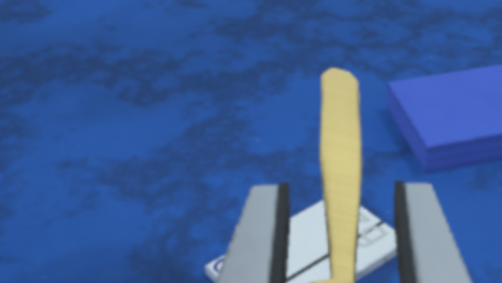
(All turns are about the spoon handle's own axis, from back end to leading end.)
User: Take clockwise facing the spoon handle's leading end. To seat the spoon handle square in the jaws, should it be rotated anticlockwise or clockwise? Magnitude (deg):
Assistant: 18° clockwise

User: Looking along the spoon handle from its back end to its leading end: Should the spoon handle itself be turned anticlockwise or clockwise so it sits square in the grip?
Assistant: Anticlockwise
